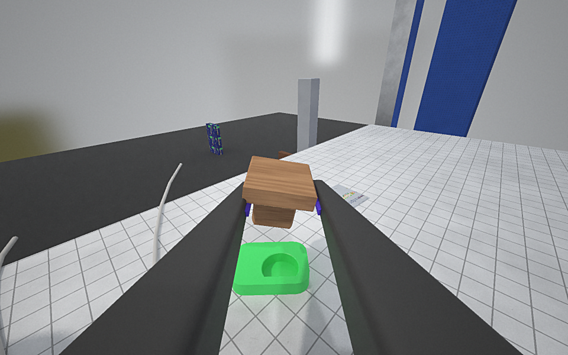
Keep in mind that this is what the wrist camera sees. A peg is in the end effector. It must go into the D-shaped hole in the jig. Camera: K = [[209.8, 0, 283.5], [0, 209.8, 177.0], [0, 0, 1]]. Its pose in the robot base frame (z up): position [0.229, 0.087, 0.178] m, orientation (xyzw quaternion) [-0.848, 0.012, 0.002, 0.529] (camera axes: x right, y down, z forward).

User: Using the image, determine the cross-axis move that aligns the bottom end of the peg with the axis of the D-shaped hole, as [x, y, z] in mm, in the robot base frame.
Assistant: [4.5, -1.2, 0.0]
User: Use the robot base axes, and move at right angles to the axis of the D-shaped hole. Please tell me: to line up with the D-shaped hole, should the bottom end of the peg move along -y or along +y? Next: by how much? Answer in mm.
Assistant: -y, 1.2 mm
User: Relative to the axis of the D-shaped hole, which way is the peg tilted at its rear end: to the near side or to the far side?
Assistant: Near side
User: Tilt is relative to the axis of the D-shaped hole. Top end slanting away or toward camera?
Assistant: toward
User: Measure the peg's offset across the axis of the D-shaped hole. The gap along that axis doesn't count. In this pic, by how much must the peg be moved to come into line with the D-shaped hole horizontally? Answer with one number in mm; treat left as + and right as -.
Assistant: -4.5 mm
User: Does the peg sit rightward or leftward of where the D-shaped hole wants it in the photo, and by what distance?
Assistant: Leftward, 4.5 mm
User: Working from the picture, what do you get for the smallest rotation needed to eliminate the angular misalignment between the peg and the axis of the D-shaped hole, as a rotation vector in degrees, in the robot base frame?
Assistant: [-3, -11, 0]
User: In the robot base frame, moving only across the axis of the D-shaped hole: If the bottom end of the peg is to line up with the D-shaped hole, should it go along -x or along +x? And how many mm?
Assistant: +x, 4.5 mm
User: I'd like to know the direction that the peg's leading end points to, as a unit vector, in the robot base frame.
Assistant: [-0.19, 0.06, -0.98]
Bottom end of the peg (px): (272, 218)
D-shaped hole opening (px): (280, 266)
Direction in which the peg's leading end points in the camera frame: [-0.17, 0.86, 0.48]
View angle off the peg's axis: 50 degrees
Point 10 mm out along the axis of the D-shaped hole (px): (279, 257)
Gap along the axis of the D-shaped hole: 47.3 mm
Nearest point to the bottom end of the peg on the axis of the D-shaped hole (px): (278, 219)
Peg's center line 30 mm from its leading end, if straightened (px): (270, 181)
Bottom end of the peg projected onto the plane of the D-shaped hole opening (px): (274, 265)
